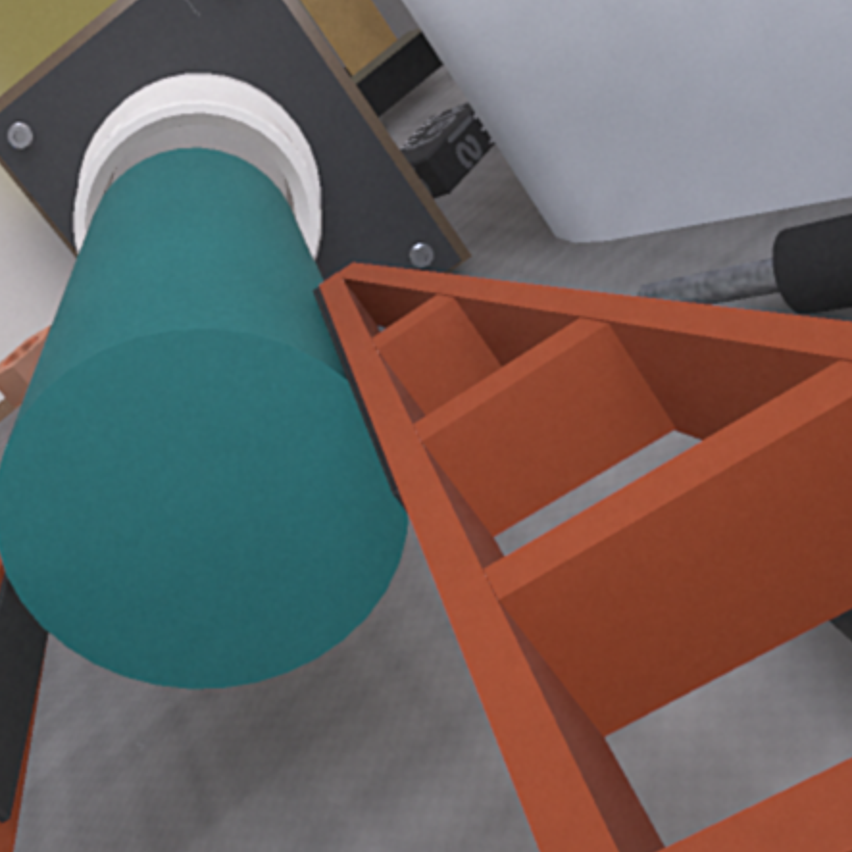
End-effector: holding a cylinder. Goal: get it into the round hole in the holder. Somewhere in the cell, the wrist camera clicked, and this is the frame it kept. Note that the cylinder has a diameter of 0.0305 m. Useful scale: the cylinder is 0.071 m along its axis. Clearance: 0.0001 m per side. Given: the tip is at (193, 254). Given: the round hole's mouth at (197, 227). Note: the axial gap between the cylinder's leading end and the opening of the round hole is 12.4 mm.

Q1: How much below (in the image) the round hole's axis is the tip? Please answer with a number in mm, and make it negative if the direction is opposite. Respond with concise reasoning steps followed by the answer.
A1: Tip at (193, 254), round hole at (197, 227)
Gap along the axis ≈ 12.4 mm
Pushed straight in, it lands at (194, 235)
Its miss has a component of 7.3 px toward the bottom of the picture
Scale that way ≈ 6.34 px/mm
Offset = 7.3 / 6.34 = 1.2 mm
Final answer: +1.2
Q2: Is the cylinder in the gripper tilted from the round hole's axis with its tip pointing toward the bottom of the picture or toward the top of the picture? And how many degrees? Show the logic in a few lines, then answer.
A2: Tip at (193, 254)
50 mm back along its center line: (197, 403)
If it were straight, that would be at (184, 387)
The difference has a component of 16.6 px toward the bottom of the picture
At about 9.9 px/mm, that's 16.6 / 9.9 = 1.7 mm
Its tail end leans asin(1.7 / 50) = 2° that way, so its tip points toward the top of the picture
Final answer: 2° up
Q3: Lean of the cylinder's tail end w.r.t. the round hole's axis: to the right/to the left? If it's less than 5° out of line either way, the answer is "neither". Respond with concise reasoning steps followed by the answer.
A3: Tip at (193, 254)
50 mm back along its center line: (197, 403)
If it were straight, that would be at (184, 387)
The difference has a component of 12.4 px to the right
At about 10.71 px/mm, that's 12.4 / 10.71 = 1.2 mm
Its tail end leans asin(1.2 / 50) = 1° that way, so its tip points to the left
Final answer: neither
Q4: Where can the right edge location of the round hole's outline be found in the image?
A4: (296, 228)
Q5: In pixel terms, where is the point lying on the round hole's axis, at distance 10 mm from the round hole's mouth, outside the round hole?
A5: (196, 242)
